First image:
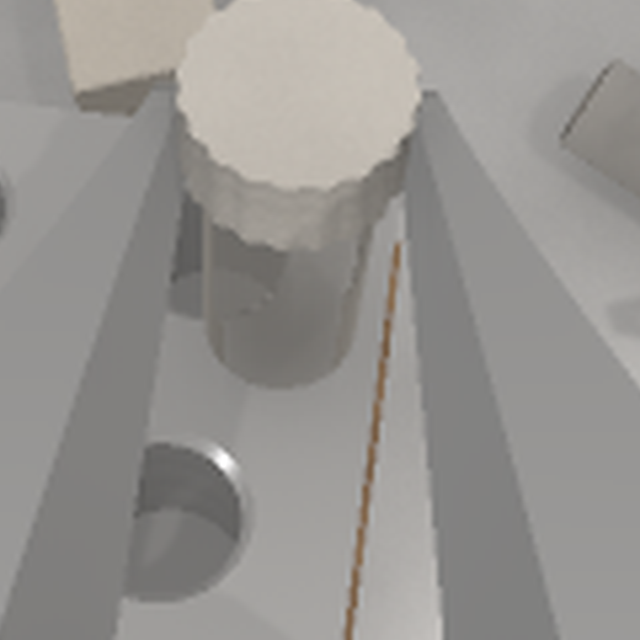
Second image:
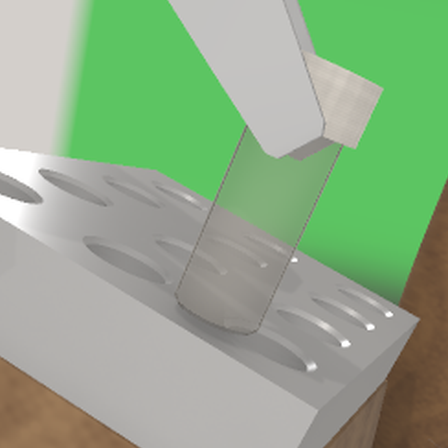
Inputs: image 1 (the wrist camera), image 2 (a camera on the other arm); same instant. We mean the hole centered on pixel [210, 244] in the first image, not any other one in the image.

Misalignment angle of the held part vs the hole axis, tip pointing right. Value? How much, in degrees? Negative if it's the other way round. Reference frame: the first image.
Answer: -1.3
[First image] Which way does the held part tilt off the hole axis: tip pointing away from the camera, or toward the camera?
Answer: Away
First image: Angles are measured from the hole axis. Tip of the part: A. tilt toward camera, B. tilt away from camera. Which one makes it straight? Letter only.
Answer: A
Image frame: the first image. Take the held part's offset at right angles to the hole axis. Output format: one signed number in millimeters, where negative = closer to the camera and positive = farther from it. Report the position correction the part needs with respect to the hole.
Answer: 12.1
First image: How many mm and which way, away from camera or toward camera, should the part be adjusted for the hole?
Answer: 12.1 mm away from the camera.
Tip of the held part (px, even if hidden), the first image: [280, 322]
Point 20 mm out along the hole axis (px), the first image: [205, 153]
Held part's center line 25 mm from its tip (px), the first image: [288, 221]
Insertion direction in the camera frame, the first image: [-0.01, 0.58, 0.81]
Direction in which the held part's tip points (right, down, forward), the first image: [-0.04, 0.54, 0.84]
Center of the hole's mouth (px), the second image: [270, 344]
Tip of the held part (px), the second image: [215, 315]
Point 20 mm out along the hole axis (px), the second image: [316, 257]
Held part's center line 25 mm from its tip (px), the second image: [267, 197]
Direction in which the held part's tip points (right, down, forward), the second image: [-0.39, 0.87, 0.29]
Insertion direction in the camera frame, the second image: [-0.44, 0.86, 0.27]
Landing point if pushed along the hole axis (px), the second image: [210, 323]
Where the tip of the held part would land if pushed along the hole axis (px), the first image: [280, 330]
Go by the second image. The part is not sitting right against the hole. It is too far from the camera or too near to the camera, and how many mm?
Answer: Too near to the camera, by 7.6 mm.
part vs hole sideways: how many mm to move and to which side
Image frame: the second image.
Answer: 12.5 mm, right
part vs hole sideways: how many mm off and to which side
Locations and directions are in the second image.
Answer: 12.5 mm, left
